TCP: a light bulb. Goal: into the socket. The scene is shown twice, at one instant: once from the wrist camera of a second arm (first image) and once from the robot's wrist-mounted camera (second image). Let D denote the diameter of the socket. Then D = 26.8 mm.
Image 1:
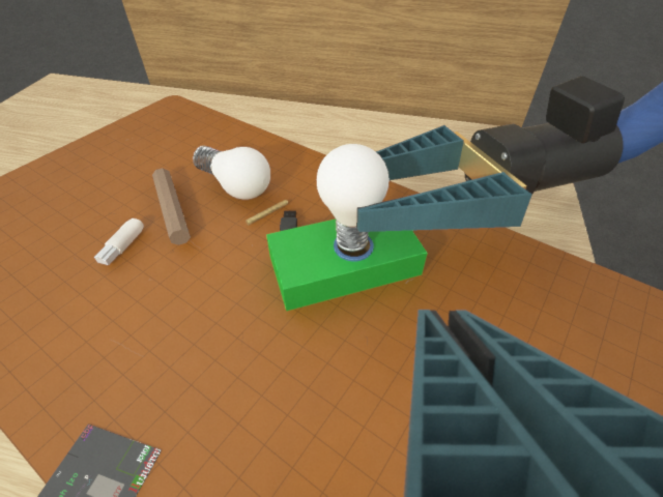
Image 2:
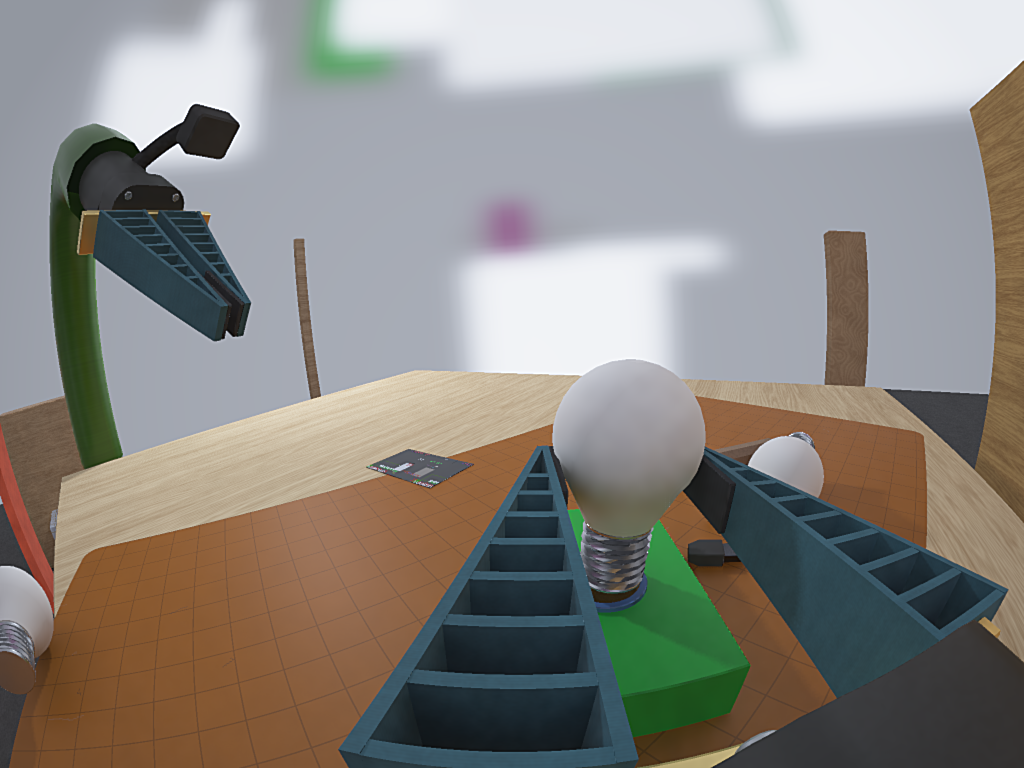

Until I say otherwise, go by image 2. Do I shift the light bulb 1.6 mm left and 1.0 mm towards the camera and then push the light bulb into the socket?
No. Tilt the light bulb's back end 5.3 deg left, pivoting on its leading end. Then make that move, and guide it straight in.
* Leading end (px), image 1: [352, 241]
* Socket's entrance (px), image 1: [353, 244]
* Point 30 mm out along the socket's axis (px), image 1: [355, 217]
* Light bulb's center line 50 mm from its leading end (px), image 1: [352, 189]
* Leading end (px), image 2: [610, 574]
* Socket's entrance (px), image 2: [606, 580]
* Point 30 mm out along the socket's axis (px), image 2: [608, 515]
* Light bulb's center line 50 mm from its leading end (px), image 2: [626, 456]
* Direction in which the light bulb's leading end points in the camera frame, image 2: [-0.02, 0.98, 0.20]
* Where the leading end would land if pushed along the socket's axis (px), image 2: [610, 579]
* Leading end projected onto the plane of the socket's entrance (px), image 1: [352, 243]
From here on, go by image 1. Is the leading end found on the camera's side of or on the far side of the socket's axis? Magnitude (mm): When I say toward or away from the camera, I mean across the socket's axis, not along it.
Far side, 1.4 mm
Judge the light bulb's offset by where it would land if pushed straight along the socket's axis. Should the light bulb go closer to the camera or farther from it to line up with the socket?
Closer
